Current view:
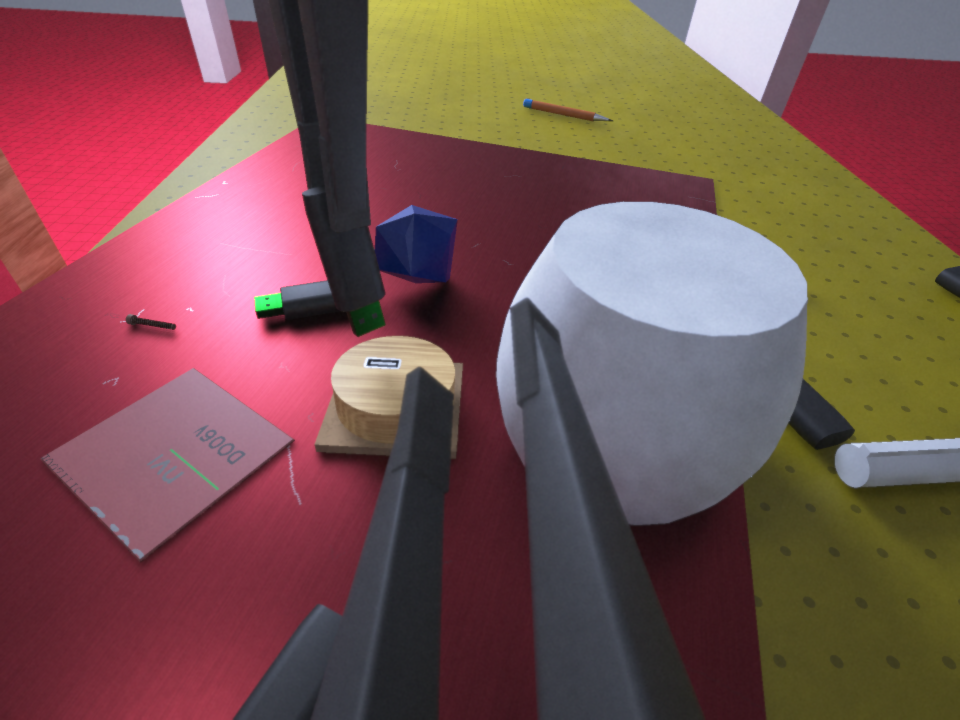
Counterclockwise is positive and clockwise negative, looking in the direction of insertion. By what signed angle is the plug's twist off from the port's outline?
+37°
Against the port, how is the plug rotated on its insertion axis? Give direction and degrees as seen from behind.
Anticlockwise 37°
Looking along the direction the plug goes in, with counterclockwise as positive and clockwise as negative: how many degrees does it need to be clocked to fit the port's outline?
-37°
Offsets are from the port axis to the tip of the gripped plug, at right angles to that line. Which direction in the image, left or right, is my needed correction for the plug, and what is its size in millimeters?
Right, 3.8 mm
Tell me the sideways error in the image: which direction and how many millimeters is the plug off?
Left, 3.8 mm
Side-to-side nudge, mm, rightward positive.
3.8 mm
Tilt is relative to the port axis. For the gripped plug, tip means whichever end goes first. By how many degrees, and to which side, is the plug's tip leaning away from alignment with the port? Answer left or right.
9 degrees, right
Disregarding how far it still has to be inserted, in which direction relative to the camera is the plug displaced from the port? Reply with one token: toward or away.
away
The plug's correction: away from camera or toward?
Toward the camera.
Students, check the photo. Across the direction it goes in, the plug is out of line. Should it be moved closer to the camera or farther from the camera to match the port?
Closer
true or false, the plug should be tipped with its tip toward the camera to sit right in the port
false
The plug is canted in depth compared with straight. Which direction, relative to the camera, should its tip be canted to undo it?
Away from the camera
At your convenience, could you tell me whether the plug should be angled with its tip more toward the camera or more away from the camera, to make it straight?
Away
